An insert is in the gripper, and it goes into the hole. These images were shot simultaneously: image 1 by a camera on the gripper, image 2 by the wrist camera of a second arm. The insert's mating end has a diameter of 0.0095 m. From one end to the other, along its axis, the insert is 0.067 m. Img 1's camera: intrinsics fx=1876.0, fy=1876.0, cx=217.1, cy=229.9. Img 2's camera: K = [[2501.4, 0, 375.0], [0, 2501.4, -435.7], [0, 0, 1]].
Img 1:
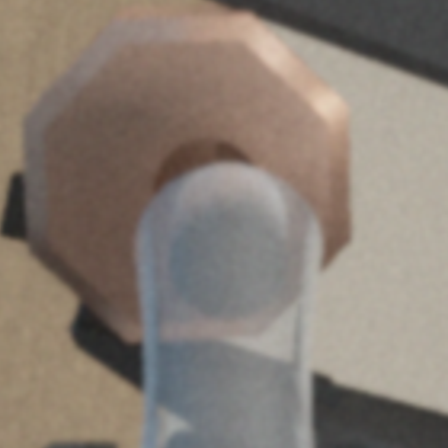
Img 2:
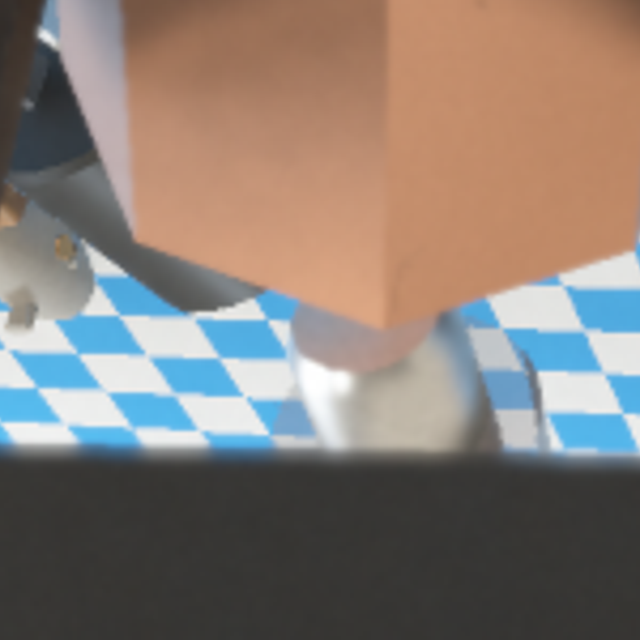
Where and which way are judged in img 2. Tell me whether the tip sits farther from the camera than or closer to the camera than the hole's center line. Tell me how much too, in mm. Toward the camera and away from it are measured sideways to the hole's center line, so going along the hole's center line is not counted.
Closer, 1.4 mm

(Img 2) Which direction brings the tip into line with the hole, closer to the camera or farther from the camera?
Farther

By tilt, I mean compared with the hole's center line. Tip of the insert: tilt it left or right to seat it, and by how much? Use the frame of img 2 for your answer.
Right by 15°

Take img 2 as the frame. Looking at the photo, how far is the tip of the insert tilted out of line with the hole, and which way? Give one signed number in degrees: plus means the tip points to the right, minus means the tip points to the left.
-15°

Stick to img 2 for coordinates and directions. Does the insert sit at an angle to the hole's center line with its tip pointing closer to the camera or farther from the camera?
Farther

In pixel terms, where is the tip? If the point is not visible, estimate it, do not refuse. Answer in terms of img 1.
(229, 207)

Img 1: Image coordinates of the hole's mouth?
(207, 192)

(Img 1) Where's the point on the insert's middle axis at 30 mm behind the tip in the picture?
(227, 381)

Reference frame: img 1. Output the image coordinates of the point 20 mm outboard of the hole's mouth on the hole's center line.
(211, 227)

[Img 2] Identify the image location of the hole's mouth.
(388, 124)

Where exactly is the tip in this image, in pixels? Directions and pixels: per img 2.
(366, 312)

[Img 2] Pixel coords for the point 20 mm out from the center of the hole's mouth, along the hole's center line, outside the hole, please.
(384, 382)

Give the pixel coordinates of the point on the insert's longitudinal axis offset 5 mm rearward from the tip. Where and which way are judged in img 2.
(389, 377)

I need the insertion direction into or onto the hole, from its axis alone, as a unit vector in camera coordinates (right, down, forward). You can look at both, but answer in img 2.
[0.01, -0.83, -0.56]

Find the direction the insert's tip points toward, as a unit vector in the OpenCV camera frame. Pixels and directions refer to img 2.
[-0.25, -0.84, -0.48]

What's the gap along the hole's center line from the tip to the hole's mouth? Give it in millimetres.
12.6 mm

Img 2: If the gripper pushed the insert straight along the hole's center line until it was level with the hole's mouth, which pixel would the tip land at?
(368, 144)

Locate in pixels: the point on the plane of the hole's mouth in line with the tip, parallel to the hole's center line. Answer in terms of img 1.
(225, 186)

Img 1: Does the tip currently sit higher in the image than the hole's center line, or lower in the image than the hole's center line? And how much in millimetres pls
Higher, 0.5 mm
